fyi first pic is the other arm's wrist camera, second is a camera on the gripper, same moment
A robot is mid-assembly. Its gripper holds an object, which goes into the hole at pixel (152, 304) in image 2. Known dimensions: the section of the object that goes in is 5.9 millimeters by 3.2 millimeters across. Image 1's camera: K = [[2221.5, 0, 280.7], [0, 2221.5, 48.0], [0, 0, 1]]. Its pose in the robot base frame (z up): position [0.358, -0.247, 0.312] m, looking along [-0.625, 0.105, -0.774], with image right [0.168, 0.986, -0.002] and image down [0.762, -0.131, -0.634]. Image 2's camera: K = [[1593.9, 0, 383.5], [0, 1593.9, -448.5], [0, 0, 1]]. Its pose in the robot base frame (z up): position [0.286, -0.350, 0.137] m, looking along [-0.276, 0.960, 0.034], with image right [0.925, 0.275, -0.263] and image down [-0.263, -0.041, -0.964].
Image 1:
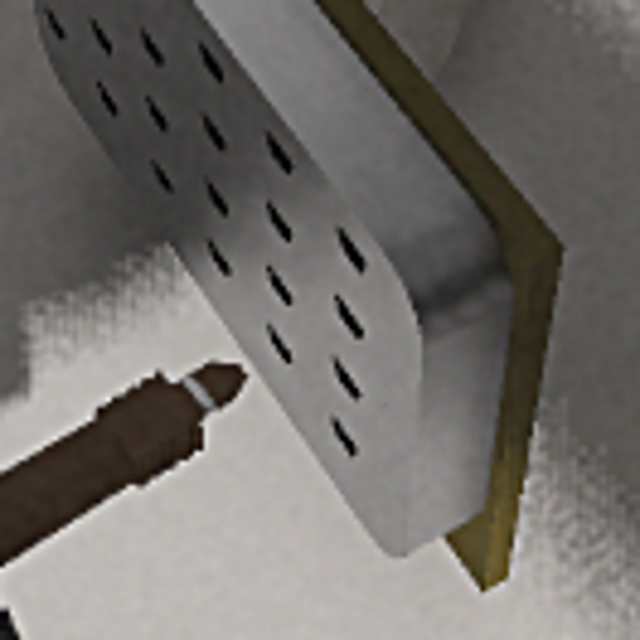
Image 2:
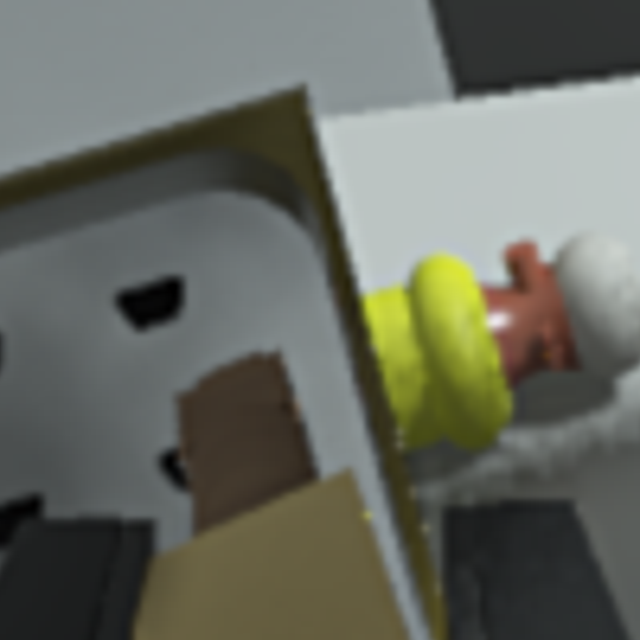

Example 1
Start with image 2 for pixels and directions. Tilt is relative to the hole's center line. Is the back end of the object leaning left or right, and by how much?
Right, 4.3°
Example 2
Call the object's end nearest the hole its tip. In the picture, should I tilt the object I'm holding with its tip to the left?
No
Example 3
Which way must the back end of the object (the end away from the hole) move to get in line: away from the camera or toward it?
Away from the camera
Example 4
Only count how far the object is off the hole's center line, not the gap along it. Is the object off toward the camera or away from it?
toward
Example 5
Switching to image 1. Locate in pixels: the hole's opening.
x=351, y=251
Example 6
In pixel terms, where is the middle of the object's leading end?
x=243, y=372
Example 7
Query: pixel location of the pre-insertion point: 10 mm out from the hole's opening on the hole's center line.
x=283, y=286
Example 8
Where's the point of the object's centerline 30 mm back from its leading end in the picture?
x=33, y=499
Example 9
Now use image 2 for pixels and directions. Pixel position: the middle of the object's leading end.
x=233, y=368
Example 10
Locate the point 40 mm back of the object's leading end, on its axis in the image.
x=278, y=620
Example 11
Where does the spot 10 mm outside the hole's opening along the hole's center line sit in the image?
x=145, y=350
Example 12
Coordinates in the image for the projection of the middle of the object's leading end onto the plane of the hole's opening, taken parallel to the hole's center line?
x=236, y=271
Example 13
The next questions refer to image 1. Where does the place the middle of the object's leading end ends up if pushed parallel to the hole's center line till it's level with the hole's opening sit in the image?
x=387, y=297
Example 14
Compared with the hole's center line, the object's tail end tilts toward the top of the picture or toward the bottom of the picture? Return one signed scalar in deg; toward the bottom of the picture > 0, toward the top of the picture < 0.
3.6
